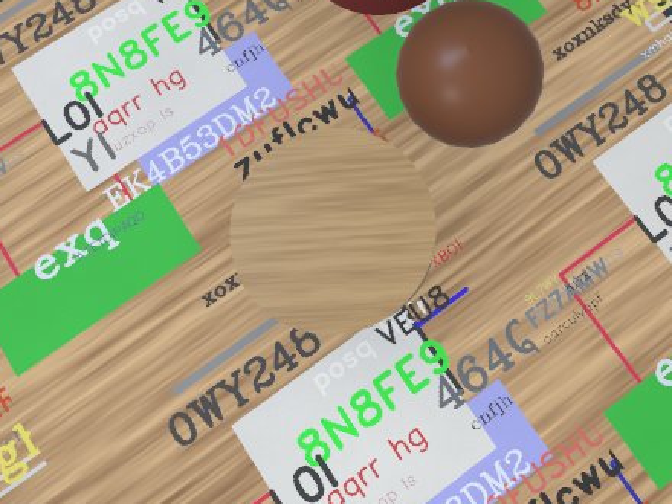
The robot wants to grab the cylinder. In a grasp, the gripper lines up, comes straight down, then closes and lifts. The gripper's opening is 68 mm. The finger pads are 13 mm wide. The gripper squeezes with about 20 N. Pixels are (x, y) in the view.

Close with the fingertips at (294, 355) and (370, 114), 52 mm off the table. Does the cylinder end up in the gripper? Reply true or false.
false
